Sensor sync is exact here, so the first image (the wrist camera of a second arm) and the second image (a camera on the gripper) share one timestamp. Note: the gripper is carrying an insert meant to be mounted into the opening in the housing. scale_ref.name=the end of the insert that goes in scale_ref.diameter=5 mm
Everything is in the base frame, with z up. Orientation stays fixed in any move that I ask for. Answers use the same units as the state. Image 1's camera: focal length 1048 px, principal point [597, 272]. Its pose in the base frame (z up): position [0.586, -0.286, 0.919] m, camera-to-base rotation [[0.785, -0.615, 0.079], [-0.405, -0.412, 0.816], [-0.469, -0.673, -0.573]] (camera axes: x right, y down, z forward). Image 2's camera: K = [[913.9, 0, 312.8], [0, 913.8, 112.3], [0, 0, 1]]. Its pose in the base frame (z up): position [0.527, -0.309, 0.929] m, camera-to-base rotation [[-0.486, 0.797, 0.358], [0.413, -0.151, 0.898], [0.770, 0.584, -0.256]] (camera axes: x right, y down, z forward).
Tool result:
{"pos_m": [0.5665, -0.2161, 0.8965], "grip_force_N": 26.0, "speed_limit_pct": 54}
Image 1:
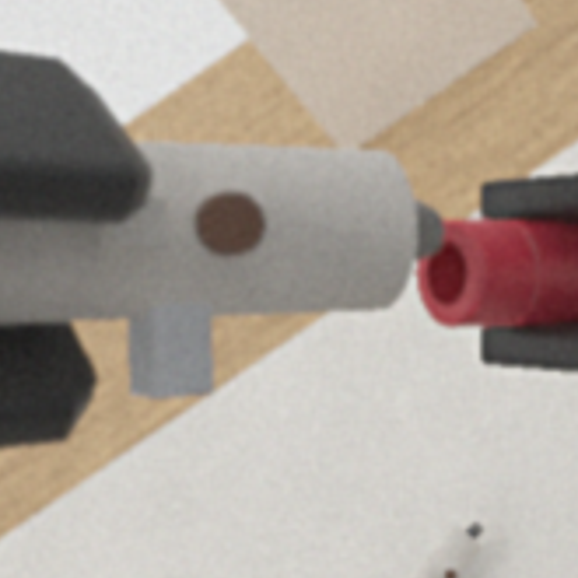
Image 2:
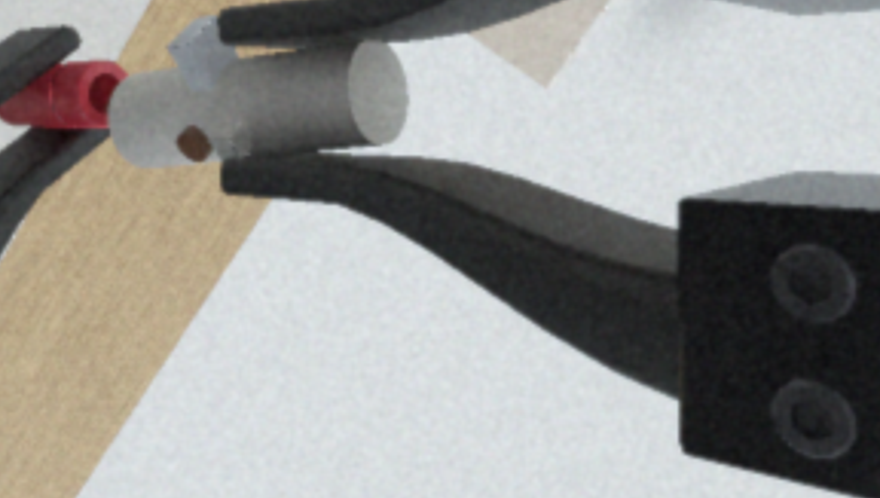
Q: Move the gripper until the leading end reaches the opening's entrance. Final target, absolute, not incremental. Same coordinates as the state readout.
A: [0.5651, -0.2148, 0.8918]
